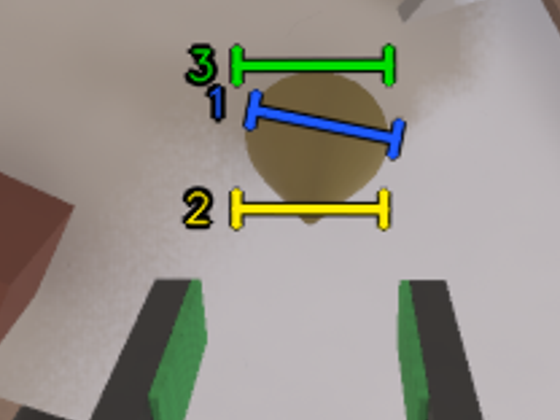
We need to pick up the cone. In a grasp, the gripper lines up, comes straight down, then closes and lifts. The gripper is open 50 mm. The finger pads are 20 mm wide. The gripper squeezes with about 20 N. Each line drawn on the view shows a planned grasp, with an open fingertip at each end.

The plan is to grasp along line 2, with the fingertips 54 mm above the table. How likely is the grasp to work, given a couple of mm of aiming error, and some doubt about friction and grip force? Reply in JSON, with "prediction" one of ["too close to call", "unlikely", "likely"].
{"prediction": "likely"}
